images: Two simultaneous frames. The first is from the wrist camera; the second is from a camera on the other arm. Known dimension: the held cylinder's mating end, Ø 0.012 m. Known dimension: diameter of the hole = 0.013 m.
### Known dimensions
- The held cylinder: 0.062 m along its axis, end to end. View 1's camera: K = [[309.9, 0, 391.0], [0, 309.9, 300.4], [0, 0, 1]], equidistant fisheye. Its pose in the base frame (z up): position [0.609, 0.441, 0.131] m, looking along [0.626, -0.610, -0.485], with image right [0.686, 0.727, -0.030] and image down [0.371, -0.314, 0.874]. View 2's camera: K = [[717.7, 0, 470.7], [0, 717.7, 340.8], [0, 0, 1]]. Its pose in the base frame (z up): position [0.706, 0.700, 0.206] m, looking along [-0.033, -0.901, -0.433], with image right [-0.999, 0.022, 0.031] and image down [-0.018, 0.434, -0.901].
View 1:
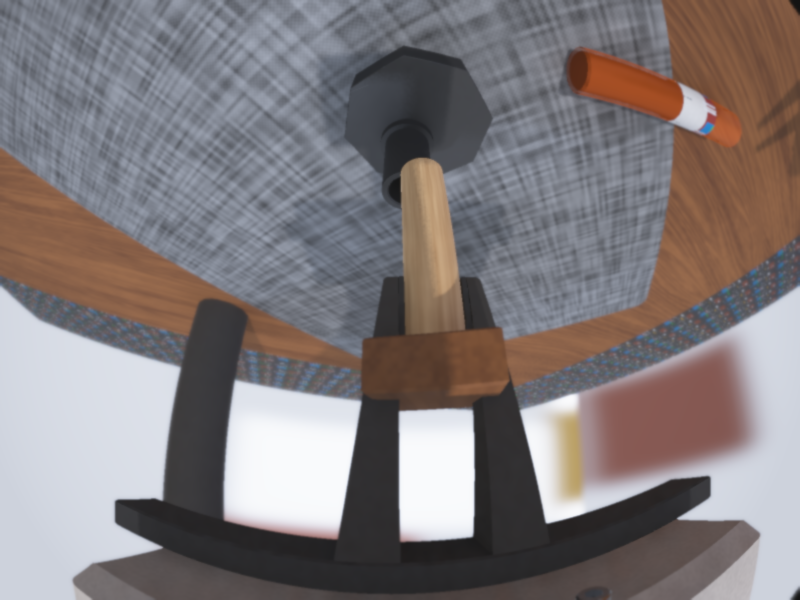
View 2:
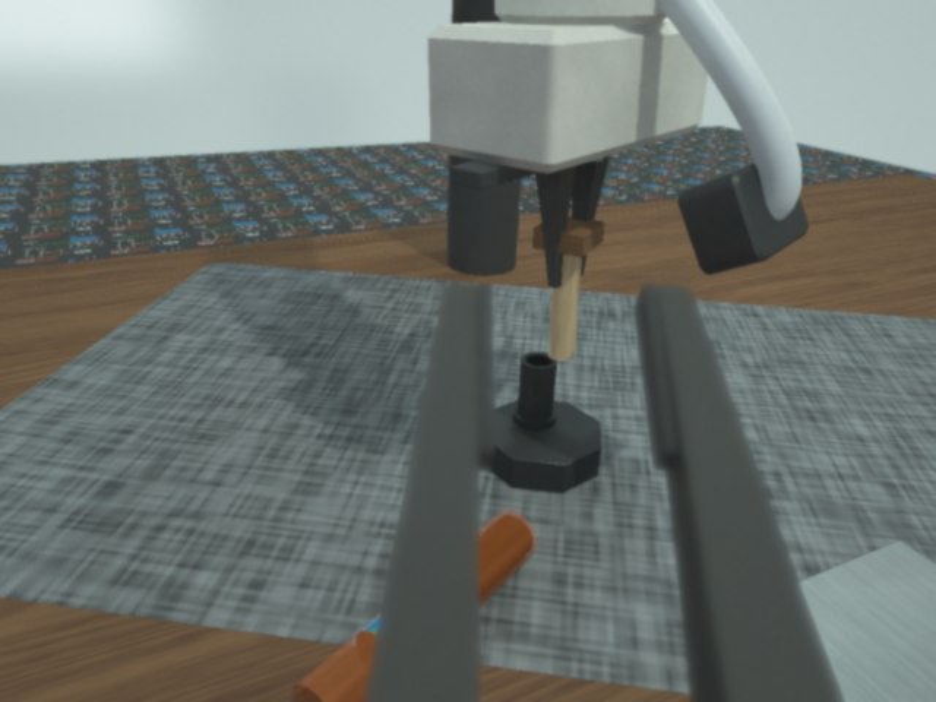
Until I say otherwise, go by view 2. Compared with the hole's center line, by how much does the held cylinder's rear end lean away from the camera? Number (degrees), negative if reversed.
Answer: -1
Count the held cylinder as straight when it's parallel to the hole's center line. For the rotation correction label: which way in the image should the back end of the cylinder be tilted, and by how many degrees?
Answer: Right, 2°
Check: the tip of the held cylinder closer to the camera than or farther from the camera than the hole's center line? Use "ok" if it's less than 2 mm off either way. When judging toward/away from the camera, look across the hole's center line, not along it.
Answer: Closer
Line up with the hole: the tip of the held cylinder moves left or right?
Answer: Left
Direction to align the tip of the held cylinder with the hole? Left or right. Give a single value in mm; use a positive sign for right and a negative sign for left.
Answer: -10
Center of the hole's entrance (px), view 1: (407,191)
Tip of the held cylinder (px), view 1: (421,174)
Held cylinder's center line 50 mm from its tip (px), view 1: (435,341)
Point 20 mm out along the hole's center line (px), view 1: (407,235)
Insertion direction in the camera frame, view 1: [0.03, -0.87, 0.49]
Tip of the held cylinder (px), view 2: (561,355)
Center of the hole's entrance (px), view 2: (539,359)
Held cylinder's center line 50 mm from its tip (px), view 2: (567,250)
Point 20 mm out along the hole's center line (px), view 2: (542,321)
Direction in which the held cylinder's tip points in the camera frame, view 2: [0.00, 0.90, 0.44]
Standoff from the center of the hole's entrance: 9 mm
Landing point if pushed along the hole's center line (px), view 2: (559,372)
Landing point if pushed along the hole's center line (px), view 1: (420,157)
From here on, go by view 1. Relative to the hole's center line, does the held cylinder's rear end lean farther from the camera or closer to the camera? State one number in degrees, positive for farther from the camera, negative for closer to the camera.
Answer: 1
